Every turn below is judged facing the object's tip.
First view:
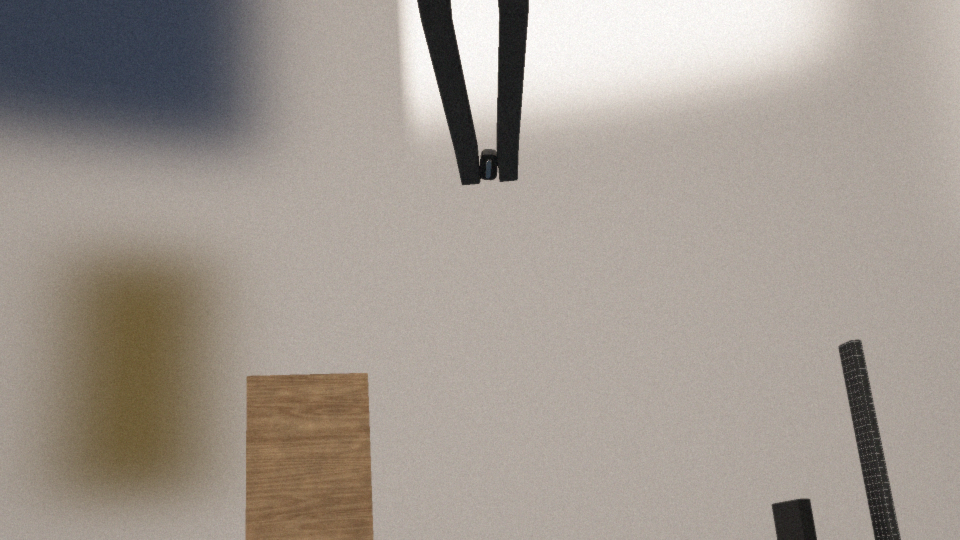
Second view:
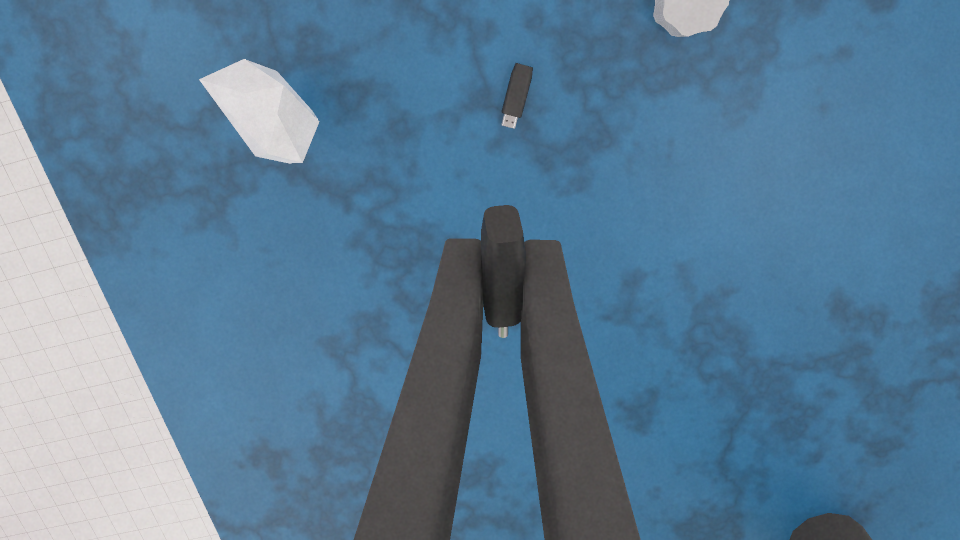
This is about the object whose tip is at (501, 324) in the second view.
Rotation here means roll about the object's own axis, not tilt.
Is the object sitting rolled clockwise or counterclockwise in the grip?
Clockwise

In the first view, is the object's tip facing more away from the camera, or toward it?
Toward
